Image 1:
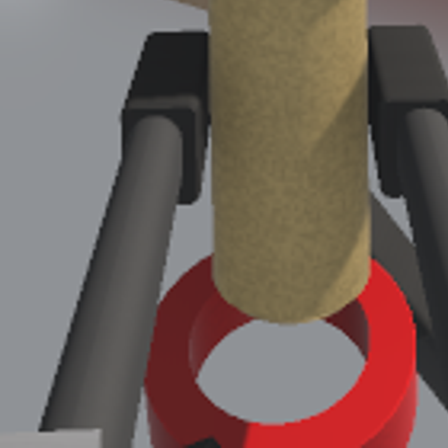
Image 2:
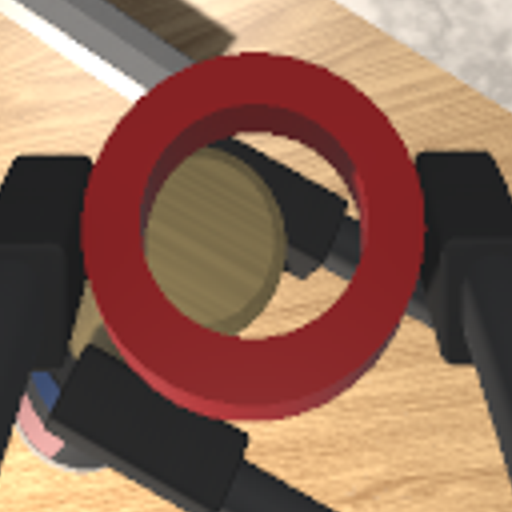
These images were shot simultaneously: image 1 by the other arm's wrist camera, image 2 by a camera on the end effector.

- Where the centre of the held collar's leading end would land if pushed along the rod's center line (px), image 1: (279, 307)
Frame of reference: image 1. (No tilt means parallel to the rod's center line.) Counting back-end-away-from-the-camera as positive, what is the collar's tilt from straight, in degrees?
12 degrees
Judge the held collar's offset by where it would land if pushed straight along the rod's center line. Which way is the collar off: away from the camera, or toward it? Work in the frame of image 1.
toward
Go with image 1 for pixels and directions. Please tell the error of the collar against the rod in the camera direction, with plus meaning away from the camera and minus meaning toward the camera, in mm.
-6.1 mm
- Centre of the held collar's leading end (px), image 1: (279, 337)
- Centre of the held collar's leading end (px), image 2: (254, 239)
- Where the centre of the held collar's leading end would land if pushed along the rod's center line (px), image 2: (246, 248)
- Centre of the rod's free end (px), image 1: (291, 280)
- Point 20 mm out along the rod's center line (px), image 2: (227, 196)
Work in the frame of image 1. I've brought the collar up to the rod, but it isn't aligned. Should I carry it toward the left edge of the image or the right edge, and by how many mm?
The right edge, 1.9 mm
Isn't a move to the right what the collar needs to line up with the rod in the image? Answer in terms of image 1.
Yes
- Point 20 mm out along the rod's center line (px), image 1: (293, 409)
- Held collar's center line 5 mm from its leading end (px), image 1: (281, 364)
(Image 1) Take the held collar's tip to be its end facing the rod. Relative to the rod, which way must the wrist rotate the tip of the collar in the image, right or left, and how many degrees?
Right, 2 degrees
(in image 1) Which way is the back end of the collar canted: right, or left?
It's canted right.
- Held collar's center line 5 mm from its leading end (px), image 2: (254, 227)
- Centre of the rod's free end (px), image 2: (196, 237)
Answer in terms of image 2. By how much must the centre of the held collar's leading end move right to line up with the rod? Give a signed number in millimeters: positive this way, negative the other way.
-6.3
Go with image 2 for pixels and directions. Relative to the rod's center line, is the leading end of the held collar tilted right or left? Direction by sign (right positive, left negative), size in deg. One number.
12
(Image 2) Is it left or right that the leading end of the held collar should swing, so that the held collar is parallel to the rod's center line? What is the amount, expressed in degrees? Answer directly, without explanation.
12° left
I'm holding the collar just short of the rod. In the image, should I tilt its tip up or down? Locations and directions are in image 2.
Up
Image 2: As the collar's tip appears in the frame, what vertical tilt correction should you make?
Tip tilted up
